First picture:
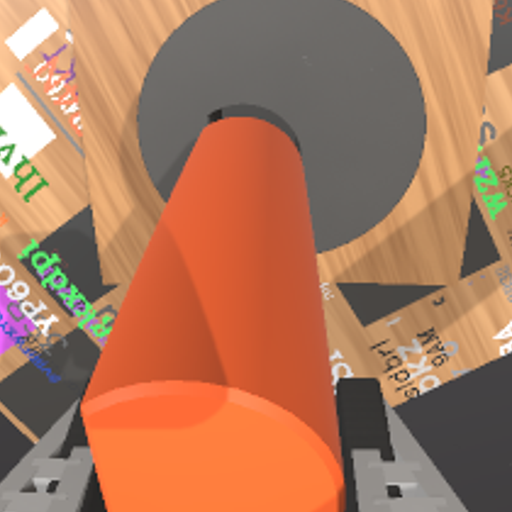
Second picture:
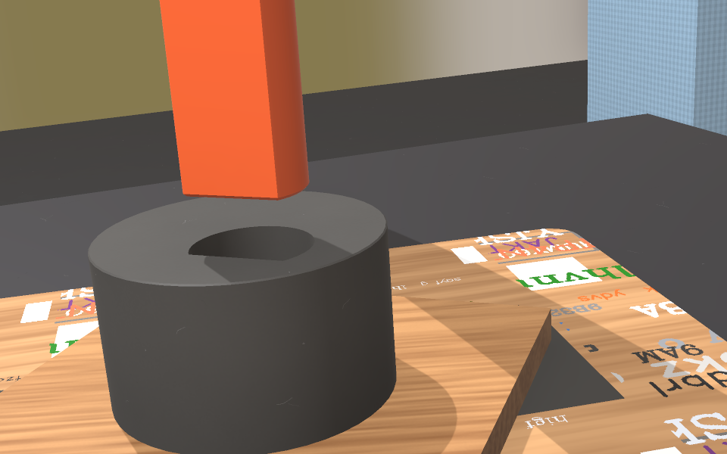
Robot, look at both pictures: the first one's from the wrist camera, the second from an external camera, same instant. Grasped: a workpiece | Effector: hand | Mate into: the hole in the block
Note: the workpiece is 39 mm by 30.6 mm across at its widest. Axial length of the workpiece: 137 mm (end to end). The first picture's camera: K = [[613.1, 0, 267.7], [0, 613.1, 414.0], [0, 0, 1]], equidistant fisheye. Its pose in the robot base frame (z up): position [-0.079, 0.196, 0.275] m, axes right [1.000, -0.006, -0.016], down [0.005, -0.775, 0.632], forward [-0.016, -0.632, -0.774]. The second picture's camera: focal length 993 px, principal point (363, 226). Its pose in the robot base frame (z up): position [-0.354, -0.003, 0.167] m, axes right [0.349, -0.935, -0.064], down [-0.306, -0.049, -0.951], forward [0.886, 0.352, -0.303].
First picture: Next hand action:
It's lined up and straight, so guide it straight in.
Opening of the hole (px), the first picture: (243, 159)
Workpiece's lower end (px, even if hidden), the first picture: (241, 175)
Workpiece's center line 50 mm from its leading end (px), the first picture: (231, 235)
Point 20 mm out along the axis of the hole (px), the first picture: (240, 176)
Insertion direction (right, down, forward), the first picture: [0.02, -0.63, 0.77]
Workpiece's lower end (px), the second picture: (246, 189)
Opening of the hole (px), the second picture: (251, 245)
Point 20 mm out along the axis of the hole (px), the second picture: (245, 184)
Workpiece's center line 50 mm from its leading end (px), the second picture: (230, 25)
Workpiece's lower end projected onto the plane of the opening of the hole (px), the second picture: (252, 245)
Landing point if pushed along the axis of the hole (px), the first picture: (244, 160)
